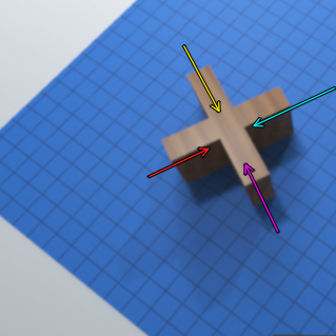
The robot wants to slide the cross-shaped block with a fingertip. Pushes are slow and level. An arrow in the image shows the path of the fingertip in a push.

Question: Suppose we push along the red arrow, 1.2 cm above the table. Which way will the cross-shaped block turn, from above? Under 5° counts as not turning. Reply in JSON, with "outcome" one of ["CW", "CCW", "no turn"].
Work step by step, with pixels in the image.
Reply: The push goes from [148, 176] to [208, 148].
In the image, it goes mostly right.
The center of mass is at [231, 136]. Projected to the push's height, it's at [233, 140].
The push's line passes through the center of mass.
Pushing right, through the center of mass, slides it with almost no turn.
Answer: {"outcome": "no turn"}
